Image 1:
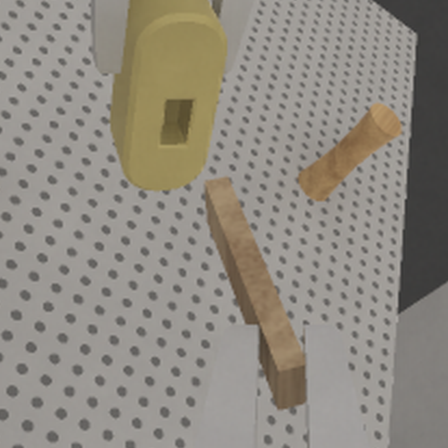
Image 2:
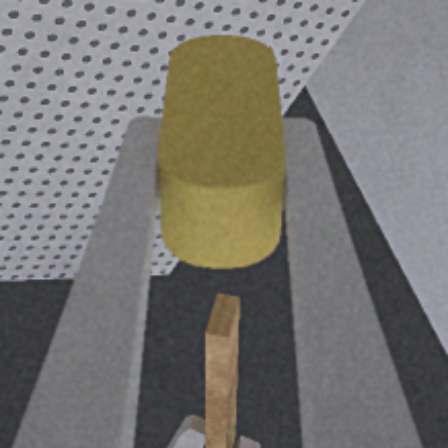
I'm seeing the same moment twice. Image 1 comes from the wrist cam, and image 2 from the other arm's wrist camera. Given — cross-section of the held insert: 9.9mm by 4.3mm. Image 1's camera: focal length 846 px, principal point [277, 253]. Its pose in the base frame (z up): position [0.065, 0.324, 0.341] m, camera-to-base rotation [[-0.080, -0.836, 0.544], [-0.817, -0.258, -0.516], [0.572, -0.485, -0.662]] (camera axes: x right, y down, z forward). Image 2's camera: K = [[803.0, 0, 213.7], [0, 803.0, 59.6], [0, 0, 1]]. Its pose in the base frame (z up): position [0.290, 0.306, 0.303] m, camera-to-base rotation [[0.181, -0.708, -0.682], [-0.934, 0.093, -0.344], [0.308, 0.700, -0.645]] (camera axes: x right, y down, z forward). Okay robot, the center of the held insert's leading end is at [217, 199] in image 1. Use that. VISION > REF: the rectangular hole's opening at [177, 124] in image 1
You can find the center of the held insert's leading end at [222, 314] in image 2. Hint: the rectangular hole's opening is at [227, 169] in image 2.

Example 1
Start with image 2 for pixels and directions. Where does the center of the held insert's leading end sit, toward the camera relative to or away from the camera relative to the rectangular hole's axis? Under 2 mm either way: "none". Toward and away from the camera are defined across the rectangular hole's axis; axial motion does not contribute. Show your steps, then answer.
Image 2: leading end at [222, 314], rectangular hole at [227, 169]
Image 1: leading end at [217, 199], rectangular hole at [177, 124]
Let g be the gap along the axis, d the offset away from image 2's camera, and s the offset to the right in image 2
s ≈ -0.3 mm
In image 2 it looks 26.6 mm out along the axis: 0.78 g - 0.62 d = 26.6
In image 1 it looks 14.8 mm out along the axis: 0.62 g + 0.71 d + 0.32 s = 14.8
Solving: g = 30.0 mm, d = -5.2 mm
So: toward
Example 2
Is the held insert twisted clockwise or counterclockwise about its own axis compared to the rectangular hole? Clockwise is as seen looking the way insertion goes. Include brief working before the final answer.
Across its leading end, its midline runs from [211, 312] to [234, 316]
Matched to the rectangular hole, that would run from [211, 314] to [234, 315]
So it's rolled about 12° counterclockwise
So: counterclockwise
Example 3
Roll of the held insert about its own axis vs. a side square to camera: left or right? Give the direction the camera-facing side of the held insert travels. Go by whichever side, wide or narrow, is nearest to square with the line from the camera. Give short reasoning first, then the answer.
Across its leading end, its midline runs from [211, 312] to [234, 316]
Square to the camera, that would run from [211, 314] to [234, 315]
So it's rolled about 12° left
So: left
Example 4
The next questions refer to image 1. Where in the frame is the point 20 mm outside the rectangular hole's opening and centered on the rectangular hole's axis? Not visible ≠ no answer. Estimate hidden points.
[201, 186]
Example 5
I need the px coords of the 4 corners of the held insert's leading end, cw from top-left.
[204, 181], [228, 176], [230, 217], [207, 222]
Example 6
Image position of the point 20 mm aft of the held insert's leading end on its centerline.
[249, 280]
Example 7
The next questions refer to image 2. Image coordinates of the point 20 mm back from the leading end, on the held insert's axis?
[221, 385]
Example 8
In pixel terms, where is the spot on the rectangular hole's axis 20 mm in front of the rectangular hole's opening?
[225, 255]
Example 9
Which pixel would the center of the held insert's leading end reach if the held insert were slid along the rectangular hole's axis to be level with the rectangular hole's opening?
[224, 189]
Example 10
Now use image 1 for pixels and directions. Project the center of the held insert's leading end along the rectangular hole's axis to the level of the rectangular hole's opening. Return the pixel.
[178, 102]
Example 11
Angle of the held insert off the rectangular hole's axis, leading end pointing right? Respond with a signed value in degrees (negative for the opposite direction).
0
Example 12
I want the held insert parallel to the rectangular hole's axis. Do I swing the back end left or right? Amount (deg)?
0°
